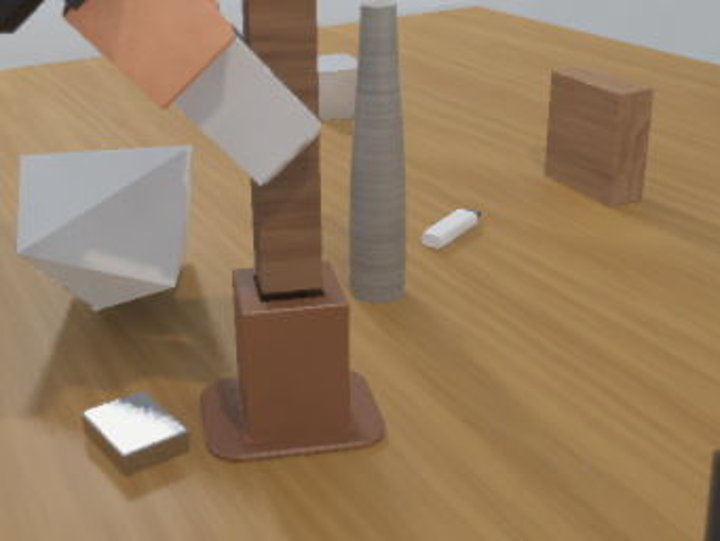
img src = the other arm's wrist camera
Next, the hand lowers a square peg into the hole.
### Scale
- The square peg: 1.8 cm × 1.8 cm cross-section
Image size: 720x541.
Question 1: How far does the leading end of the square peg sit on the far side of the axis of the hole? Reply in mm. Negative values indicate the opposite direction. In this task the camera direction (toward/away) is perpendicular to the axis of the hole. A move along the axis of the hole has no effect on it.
-0.3
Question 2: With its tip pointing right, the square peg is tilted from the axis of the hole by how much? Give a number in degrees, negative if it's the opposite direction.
0
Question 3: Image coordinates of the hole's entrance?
(288, 285)
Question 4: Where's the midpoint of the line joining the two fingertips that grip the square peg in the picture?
(284, 138)
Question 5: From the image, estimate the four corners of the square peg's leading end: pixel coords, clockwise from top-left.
(258, 272), (309, 267), (318, 289), (265, 294)
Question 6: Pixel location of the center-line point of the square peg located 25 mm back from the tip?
(285, 203)
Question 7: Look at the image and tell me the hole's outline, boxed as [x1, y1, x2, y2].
[252, 269, 325, 302]
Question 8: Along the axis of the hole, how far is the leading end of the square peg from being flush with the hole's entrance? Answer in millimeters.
1.7 mm
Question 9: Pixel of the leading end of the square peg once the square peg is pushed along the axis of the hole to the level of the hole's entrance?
(288, 285)
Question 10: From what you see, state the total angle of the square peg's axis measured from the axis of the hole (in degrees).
0
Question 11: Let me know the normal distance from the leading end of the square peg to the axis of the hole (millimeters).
0.3
